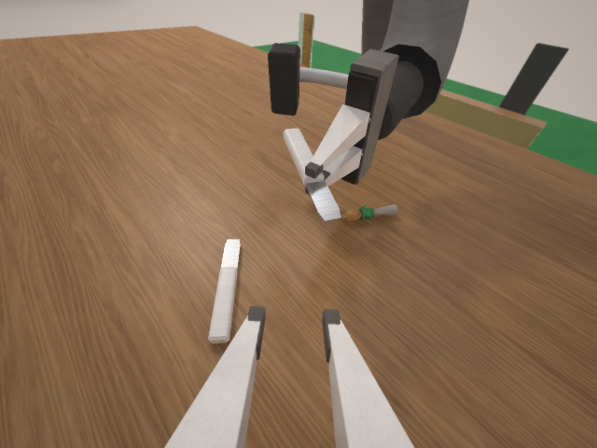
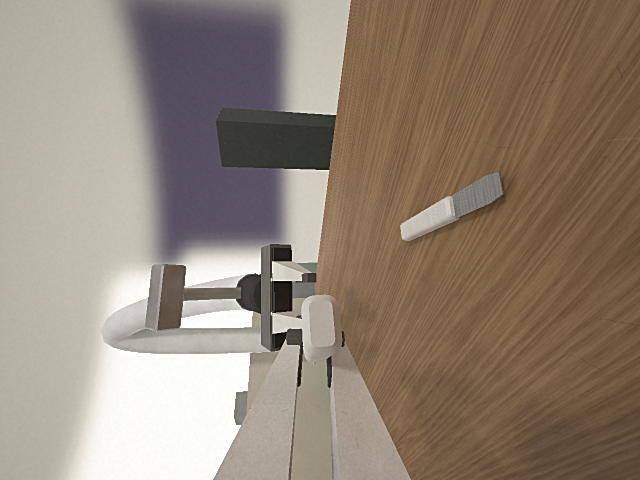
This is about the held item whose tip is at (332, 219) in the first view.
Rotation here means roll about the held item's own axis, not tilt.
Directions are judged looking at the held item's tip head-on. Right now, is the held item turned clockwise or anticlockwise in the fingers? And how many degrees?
6.0° clockwise
